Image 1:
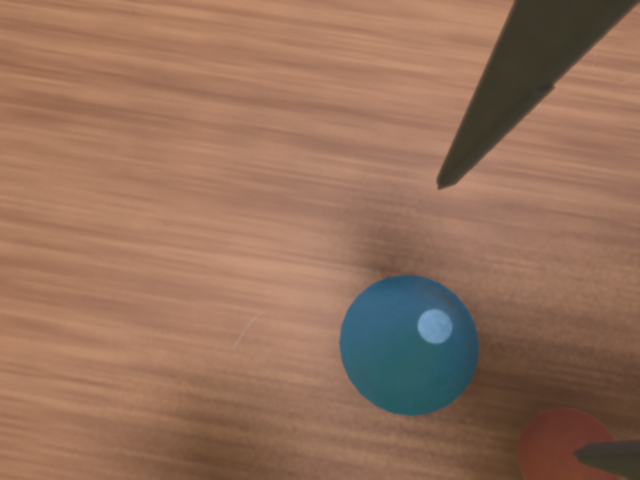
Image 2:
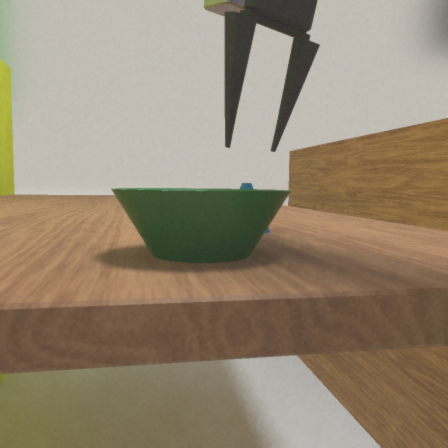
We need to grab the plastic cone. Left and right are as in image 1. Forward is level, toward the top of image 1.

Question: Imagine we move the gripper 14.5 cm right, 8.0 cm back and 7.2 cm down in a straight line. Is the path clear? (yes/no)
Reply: no
